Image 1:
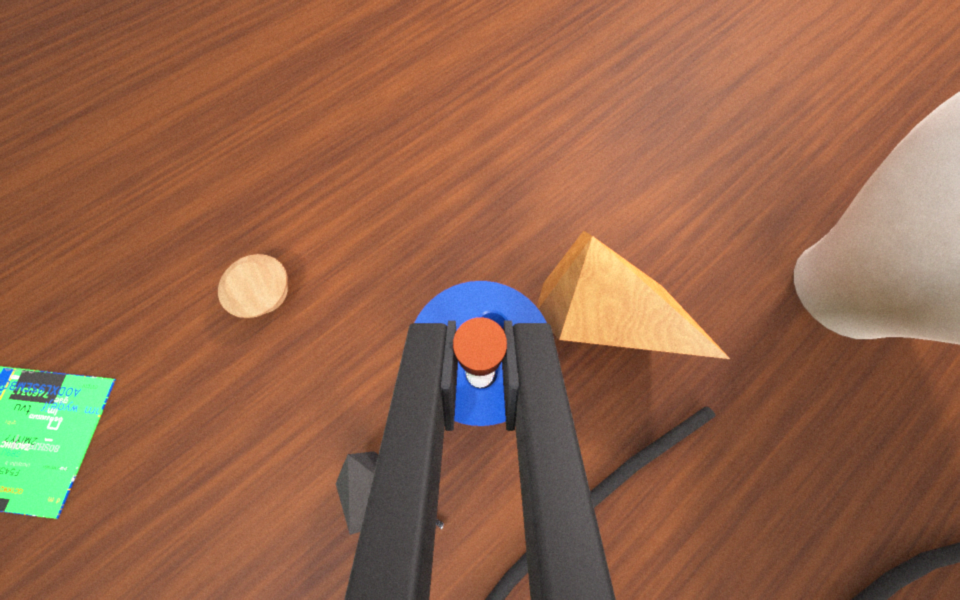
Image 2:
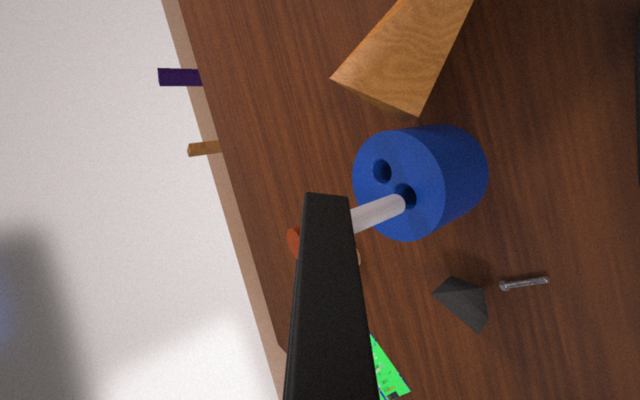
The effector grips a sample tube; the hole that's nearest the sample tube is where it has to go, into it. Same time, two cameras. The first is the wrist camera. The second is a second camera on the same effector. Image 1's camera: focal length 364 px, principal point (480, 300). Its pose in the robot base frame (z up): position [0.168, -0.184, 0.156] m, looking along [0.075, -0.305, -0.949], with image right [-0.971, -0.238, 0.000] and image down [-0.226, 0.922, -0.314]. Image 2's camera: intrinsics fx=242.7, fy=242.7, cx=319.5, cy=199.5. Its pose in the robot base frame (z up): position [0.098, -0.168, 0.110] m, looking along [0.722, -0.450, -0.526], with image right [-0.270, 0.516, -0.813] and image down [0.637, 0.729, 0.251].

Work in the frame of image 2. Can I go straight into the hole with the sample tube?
Not yet. Shift the sample tube 1.6 mm toward the top of the picture. Then slide it straight in.
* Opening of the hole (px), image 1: (481, 371)
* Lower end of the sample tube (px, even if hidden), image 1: (480, 373)
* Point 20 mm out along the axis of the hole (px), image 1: (481, 364)
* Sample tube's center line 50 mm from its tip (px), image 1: (480, 348)
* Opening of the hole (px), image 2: (404, 197)
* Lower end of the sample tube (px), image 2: (397, 203)
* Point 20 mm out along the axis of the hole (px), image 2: (376, 208)
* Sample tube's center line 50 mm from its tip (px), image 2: (309, 238)
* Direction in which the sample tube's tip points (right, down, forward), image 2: [0.81, -0.25, 0.53]
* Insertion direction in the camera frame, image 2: [0.81, -0.25, 0.53]
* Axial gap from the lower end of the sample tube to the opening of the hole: 6.7 mm
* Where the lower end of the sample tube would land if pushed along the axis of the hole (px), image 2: (406, 200)
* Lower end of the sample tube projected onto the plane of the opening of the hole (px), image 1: (480, 375)
